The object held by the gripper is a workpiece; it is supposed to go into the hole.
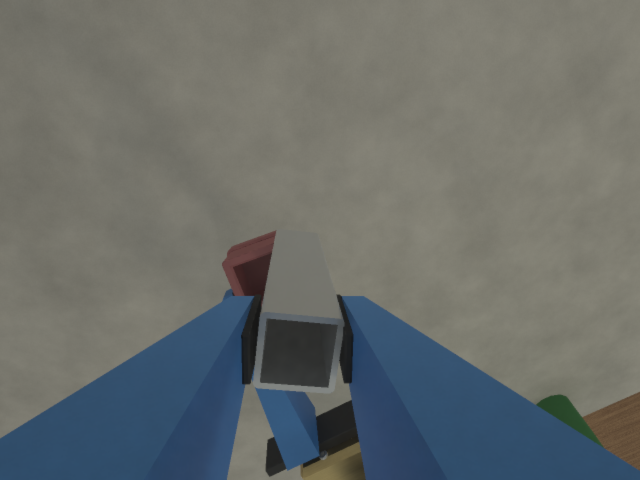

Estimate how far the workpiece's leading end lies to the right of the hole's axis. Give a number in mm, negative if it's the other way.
17.0
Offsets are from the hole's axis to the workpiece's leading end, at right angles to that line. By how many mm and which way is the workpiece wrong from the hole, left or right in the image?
17.0 mm right
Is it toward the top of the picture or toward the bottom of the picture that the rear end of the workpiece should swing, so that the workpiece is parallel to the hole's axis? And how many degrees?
up, 3°
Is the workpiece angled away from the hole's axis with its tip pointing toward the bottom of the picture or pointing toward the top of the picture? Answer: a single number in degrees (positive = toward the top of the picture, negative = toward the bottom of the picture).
3
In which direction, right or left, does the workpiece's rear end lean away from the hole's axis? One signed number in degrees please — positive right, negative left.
1
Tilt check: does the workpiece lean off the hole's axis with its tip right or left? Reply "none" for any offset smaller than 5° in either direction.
none
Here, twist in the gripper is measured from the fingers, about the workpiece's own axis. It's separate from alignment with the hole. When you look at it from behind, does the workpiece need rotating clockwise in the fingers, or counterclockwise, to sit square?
counterclockwise
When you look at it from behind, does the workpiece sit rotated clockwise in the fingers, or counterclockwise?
clockwise
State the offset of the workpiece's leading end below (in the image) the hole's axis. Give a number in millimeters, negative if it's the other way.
-14.3
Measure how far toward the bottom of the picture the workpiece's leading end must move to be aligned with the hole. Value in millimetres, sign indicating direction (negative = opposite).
14.3
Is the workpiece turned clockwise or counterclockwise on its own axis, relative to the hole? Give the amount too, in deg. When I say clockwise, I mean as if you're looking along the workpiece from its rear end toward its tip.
clockwise, 27°
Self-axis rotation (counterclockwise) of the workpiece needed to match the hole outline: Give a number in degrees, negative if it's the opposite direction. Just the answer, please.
27
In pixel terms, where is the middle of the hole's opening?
[260, 279]
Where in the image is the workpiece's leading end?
[295, 251]
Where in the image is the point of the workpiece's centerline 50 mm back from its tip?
[296, 288]
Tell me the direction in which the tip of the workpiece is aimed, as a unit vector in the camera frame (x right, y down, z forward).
[-0.07, -0.23, 0.97]
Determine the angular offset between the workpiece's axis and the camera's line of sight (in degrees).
15°
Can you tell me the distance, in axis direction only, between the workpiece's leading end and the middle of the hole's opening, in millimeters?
2.4 mm
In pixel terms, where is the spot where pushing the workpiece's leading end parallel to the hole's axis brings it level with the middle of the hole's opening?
[295, 250]
